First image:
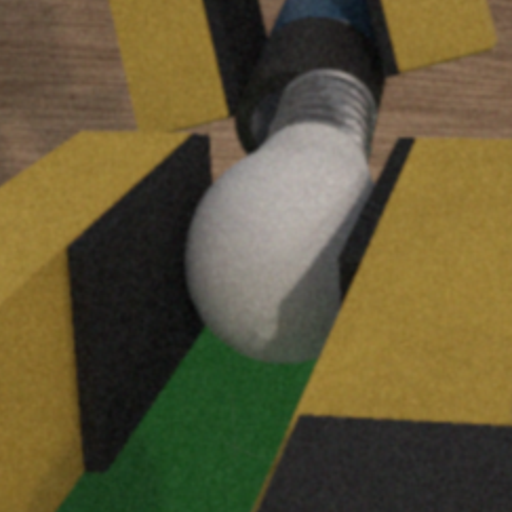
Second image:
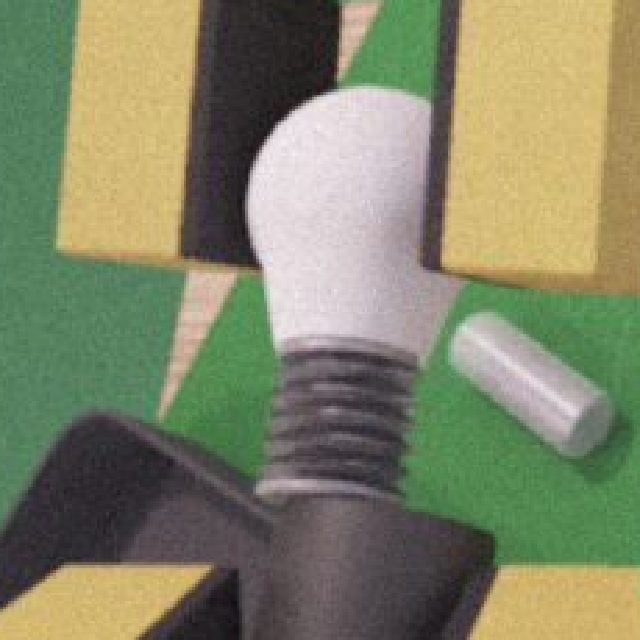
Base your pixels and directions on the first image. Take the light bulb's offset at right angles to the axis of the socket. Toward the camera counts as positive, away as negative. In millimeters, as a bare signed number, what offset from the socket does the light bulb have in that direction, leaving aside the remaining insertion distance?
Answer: 5.3
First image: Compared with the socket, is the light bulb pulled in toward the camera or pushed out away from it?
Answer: Pulled in
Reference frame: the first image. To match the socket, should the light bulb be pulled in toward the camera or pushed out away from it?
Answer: Pushed out
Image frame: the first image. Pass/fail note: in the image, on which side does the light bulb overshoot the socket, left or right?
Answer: Right
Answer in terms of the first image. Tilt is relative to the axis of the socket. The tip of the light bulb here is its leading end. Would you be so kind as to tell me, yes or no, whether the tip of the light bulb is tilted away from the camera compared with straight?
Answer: Yes
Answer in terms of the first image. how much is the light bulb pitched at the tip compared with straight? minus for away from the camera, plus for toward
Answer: -4°
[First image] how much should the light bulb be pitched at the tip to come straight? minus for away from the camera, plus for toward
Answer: +4°
